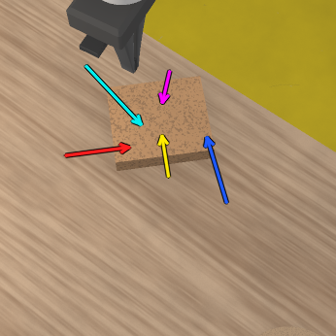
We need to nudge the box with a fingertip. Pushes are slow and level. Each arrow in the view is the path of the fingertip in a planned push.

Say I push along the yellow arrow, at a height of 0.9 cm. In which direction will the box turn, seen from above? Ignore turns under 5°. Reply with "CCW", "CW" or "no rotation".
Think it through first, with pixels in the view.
The push goes from (168, 176) to (162, 136).
In the view, it goes mostly up.
The center of mass is at (159, 122).
The push's line passes through the center of mass.
Pushing up, through the center of mass, slides it with almost no turn.
Answer: no rotation
